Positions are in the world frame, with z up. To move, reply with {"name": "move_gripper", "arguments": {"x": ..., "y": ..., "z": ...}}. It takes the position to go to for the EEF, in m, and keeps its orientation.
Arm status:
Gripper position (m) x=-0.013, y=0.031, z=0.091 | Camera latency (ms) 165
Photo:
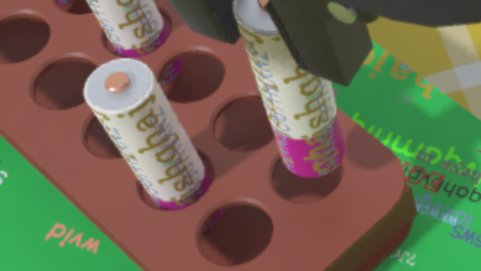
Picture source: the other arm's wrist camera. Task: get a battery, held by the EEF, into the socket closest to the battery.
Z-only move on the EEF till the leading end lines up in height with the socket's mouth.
{"name": "move_gripper", "arguments": {"x": -0.013, "y": 0.031, "z": 0.080}}
